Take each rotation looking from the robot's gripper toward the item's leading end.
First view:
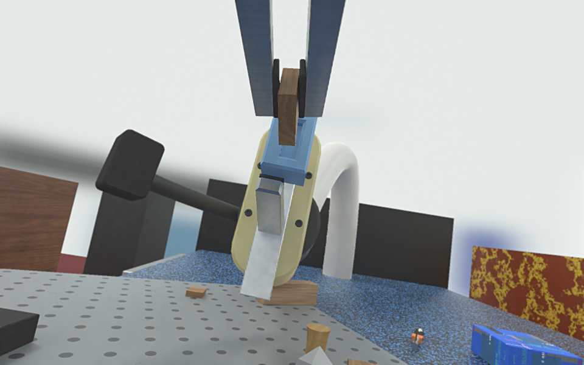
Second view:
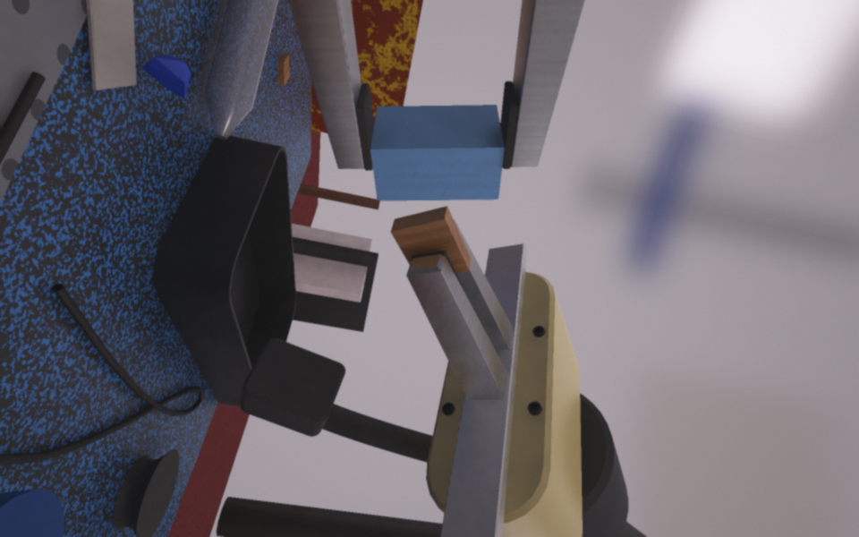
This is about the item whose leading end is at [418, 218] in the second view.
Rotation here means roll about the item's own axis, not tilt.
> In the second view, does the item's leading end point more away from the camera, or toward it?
Toward
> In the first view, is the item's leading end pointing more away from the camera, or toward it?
Away
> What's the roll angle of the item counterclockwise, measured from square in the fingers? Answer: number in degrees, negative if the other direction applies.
-4
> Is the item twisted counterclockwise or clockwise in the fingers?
Clockwise
